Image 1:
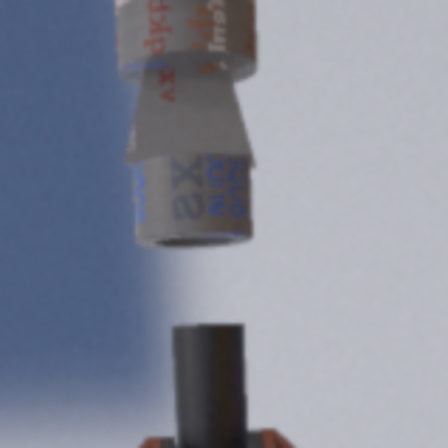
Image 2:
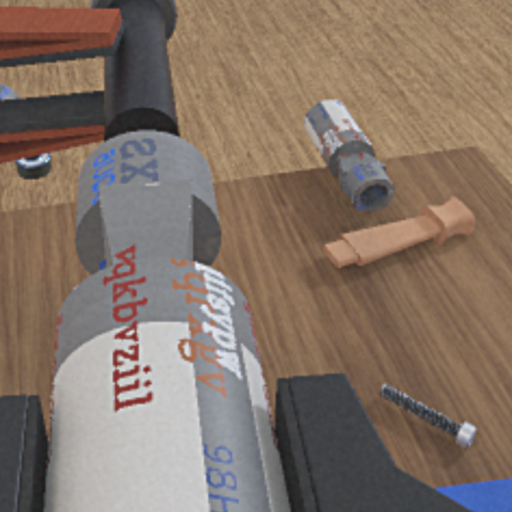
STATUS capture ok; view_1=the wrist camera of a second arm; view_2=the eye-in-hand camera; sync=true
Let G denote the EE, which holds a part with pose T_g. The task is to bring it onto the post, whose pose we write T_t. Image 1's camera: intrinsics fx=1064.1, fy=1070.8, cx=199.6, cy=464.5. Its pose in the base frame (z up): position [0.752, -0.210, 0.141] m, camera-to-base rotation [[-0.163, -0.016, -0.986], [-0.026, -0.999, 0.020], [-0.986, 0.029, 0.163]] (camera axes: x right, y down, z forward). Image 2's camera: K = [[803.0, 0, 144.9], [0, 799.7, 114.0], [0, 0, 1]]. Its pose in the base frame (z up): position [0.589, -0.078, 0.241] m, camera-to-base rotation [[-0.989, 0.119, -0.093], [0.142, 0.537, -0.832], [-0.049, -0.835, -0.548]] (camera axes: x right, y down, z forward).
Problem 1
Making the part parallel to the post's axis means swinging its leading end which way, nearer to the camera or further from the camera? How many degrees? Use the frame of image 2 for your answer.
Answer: 0°
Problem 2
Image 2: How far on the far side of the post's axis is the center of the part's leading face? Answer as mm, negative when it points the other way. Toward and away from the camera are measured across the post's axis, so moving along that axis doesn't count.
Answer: -2
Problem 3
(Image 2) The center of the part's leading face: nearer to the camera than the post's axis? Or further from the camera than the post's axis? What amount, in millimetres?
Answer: 2 mm nearer
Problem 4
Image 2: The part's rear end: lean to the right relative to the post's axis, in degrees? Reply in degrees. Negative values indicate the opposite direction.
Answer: 0
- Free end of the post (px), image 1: (207, 325)
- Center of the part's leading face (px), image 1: (194, 241)
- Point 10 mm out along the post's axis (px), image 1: (205, 263)
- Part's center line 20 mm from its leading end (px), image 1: (190, 117)
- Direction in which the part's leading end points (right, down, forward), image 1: [0.04, 1.00, 0.08]
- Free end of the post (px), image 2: (142, 139)
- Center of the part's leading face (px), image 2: (144, 184)
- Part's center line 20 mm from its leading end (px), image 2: (151, 284)
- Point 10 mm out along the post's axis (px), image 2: (144, 177)
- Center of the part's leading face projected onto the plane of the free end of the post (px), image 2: (141, 131)
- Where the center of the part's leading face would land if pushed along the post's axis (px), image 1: (198, 325)
